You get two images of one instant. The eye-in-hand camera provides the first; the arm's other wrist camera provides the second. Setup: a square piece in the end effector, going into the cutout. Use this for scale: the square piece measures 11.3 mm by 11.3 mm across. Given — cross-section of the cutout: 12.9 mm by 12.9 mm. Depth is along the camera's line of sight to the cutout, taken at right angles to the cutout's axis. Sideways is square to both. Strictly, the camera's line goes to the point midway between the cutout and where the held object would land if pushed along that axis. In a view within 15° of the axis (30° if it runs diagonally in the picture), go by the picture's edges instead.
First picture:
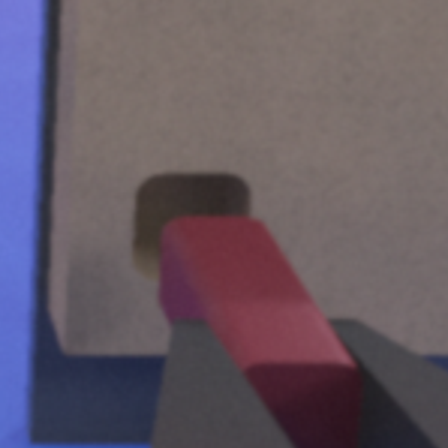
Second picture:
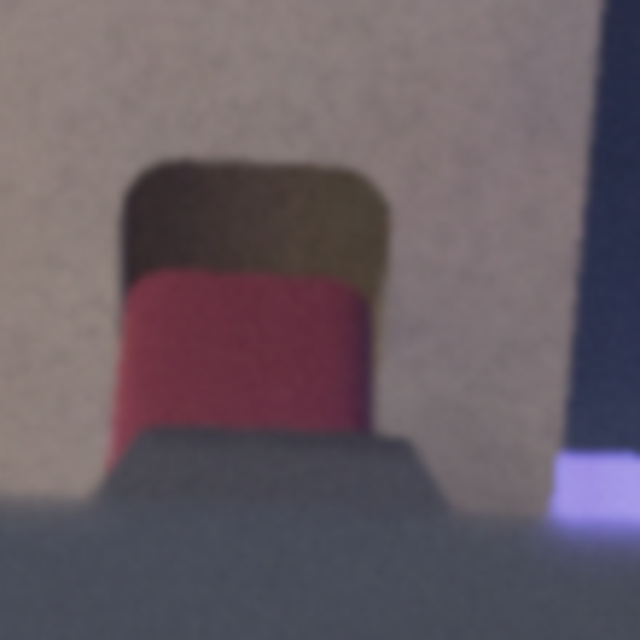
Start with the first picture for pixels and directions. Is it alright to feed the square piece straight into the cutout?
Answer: Yes. It's lined up and straight, so guide it straight in.

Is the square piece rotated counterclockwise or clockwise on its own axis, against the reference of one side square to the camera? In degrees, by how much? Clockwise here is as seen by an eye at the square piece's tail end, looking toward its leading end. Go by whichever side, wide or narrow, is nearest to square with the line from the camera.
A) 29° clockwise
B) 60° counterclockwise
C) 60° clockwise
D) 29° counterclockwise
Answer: A
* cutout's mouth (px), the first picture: (191, 227)
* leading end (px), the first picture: (213, 266)
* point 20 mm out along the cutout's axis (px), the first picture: (234, 307)
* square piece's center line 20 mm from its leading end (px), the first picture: (261, 355)
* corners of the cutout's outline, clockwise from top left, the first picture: (136, 173), (253, 173), (245, 280), (130, 280)
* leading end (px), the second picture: (246, 385)
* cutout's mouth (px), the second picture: (253, 284)
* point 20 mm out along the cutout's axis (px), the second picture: (242, 490)
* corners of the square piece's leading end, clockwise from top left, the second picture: (124, 268), (376, 279), (364, 498), (121, 488)
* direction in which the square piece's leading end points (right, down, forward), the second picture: [-0.01, -0.54, 0.84]
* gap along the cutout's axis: 10.4 mm
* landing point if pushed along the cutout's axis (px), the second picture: (252, 284)
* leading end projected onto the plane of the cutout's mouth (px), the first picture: (191, 227)
